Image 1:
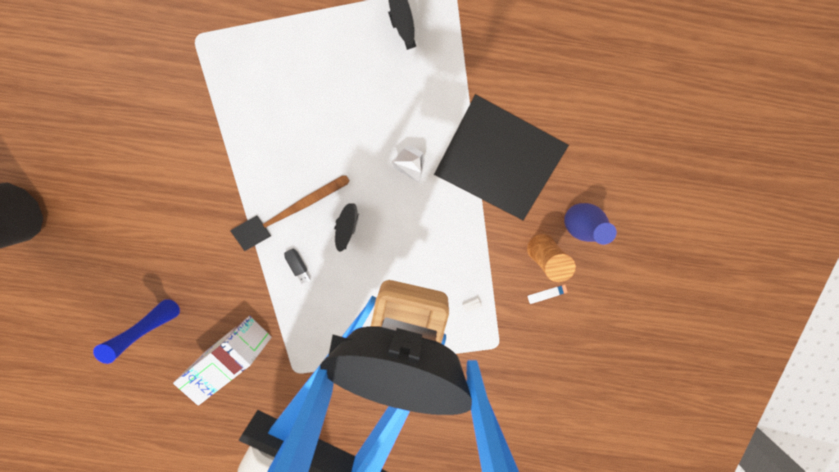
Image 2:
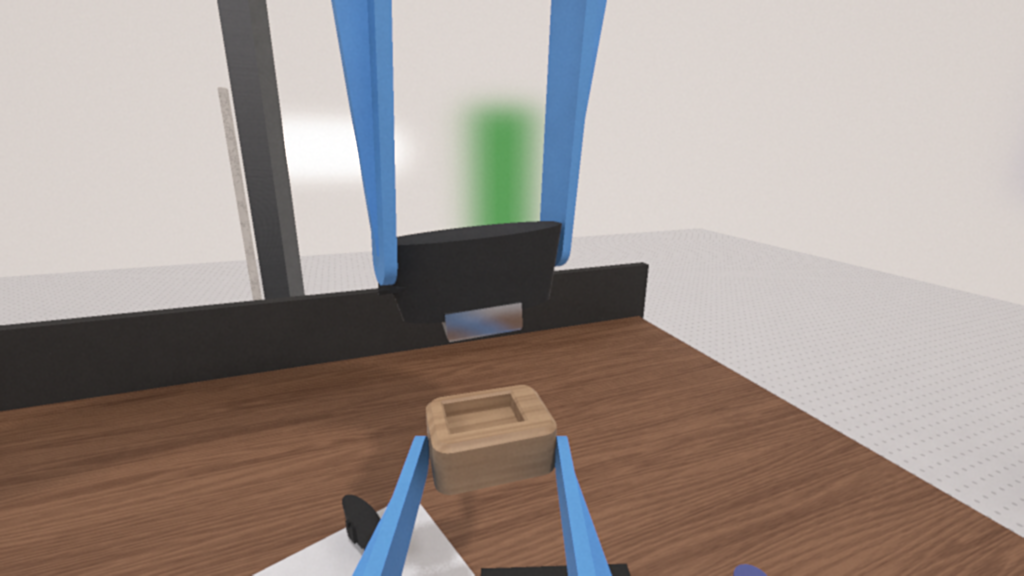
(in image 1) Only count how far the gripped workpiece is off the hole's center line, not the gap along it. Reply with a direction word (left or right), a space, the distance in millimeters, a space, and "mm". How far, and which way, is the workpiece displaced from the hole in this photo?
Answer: right 2 mm
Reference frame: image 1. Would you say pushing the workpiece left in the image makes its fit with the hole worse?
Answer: No
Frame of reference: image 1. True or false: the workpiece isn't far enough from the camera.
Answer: True
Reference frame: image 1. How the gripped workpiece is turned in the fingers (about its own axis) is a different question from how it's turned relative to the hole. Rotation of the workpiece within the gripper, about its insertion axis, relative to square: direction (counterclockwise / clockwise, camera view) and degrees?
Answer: clockwise, 14°
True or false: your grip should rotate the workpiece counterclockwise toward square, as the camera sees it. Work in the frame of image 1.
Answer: True
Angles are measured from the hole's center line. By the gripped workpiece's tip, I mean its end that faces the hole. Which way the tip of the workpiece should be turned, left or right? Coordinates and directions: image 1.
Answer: It should be turned to the left.
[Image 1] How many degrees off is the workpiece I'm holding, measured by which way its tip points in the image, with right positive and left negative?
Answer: 3°
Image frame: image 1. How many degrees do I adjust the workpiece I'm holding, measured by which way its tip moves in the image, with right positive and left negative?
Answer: -3°
